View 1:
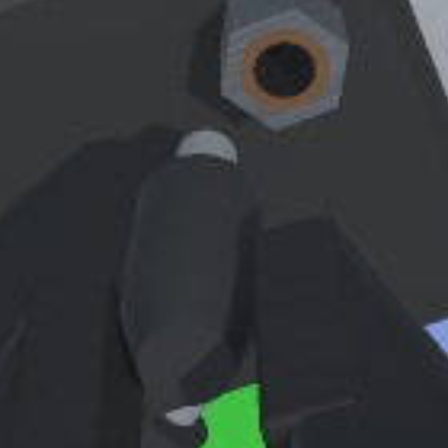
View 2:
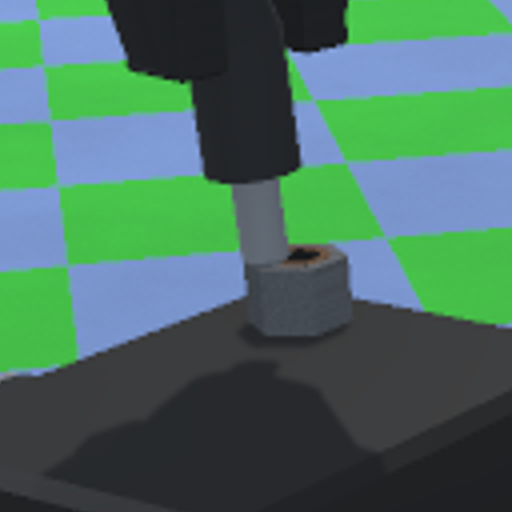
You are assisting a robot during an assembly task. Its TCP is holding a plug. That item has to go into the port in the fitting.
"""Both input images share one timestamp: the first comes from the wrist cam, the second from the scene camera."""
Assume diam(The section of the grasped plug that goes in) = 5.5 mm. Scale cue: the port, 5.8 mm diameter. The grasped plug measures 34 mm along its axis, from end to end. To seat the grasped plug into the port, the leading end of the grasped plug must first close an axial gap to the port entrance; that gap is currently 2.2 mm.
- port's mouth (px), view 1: (284, 70)
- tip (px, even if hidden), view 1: (207, 152)
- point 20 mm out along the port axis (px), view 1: (297, 178)
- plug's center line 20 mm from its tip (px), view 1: (196, 265)
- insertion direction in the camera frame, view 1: [0.00, -0.41, 0.91]
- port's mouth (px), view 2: (295, 256)
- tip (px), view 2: (266, 263)
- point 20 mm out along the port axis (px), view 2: (281, 90)
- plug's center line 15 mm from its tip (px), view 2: (247, 136)
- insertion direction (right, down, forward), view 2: [0.02, 0.92, 0.38]
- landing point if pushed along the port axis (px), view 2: (268, 281)
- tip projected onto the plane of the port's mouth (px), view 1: (207, 141)

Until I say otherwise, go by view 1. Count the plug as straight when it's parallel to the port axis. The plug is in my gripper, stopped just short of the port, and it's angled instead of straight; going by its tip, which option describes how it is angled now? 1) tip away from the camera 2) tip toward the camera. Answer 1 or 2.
1

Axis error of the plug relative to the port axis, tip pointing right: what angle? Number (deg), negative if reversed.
3

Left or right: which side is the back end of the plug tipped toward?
Left

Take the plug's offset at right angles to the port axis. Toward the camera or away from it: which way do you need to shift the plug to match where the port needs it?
Toward

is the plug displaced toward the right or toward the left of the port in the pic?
toward the left

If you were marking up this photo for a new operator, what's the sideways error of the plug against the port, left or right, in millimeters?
Left, 8 mm
